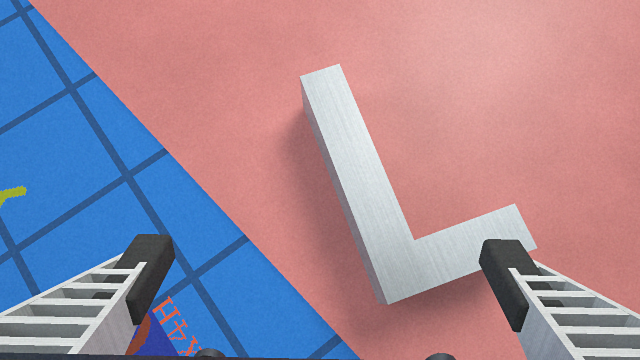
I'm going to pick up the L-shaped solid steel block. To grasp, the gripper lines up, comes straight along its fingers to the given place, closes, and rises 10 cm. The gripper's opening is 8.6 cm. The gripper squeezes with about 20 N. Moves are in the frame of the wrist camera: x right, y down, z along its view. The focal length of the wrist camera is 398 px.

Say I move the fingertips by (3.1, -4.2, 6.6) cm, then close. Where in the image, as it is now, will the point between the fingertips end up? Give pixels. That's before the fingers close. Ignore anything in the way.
(392, 129)

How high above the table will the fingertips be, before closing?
1.3 cm

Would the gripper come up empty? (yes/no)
no
